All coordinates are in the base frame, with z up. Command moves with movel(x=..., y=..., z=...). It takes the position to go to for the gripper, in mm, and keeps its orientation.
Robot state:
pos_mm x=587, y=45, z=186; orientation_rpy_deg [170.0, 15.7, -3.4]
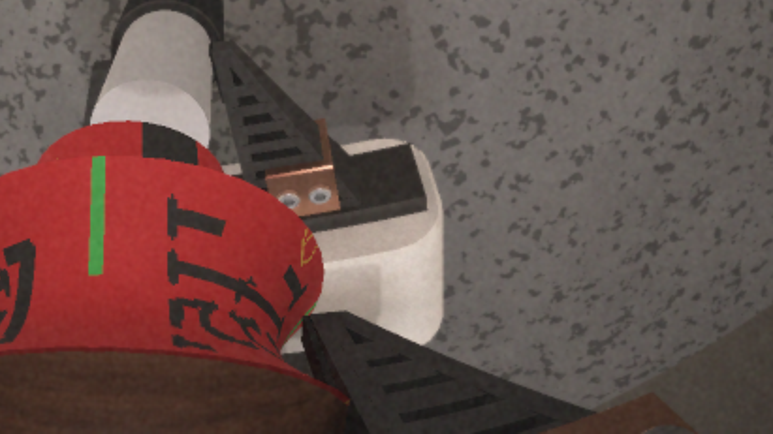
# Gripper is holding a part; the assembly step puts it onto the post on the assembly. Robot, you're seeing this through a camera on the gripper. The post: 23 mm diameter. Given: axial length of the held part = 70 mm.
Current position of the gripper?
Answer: x=587, y=45, z=186
